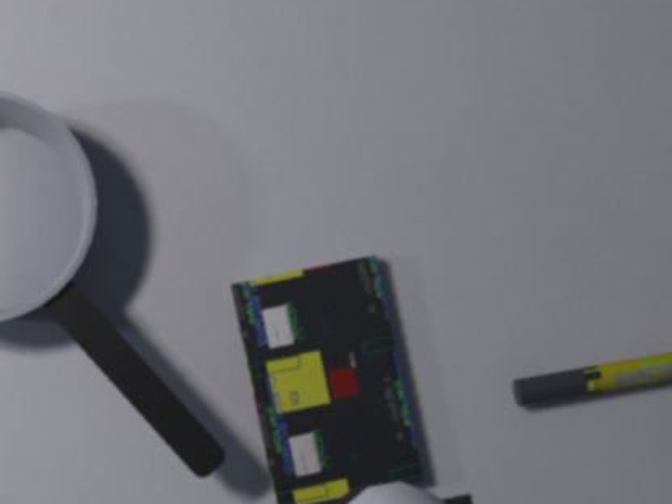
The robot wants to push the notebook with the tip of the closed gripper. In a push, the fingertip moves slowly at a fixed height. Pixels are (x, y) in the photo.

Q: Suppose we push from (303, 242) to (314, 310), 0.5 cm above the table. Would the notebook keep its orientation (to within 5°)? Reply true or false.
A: true
